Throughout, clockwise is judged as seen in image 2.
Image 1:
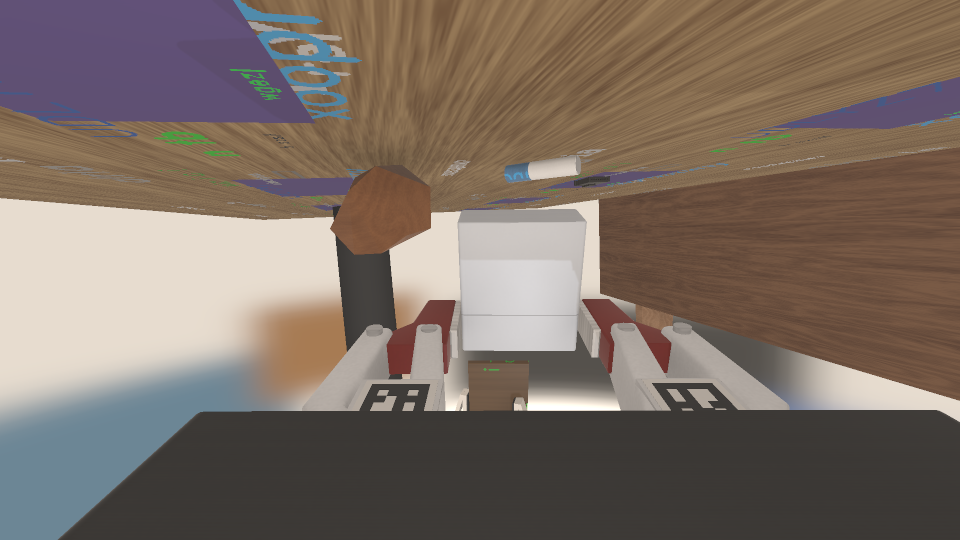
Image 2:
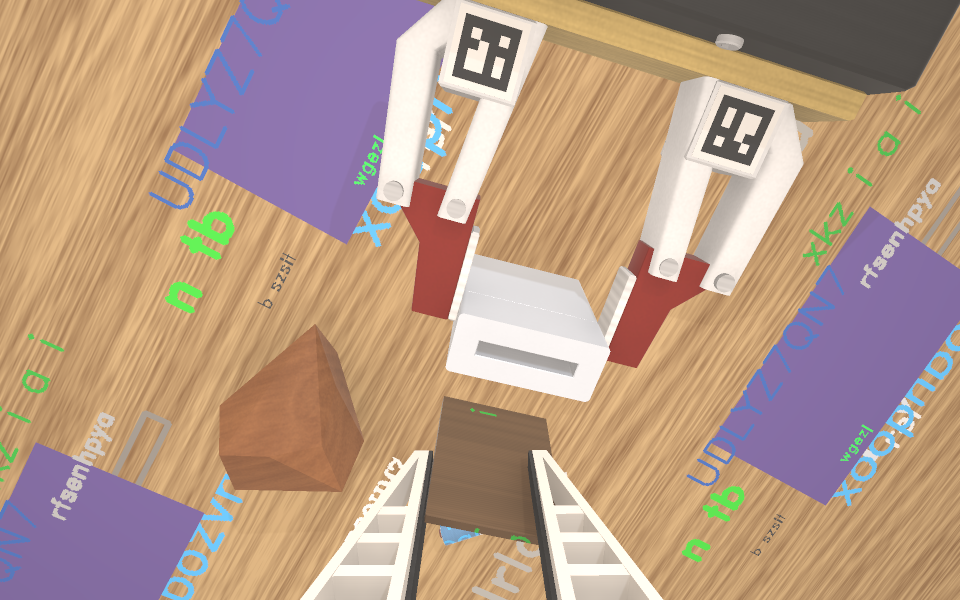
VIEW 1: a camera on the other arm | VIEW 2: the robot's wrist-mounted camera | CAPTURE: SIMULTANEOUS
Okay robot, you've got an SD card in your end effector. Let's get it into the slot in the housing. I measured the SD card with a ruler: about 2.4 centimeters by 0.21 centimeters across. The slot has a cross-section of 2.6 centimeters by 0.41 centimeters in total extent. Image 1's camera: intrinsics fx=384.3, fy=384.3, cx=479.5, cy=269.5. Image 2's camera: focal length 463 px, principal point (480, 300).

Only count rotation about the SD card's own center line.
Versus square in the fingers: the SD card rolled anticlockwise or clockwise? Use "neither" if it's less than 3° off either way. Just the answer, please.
Clockwise

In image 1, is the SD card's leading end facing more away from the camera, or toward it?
Toward
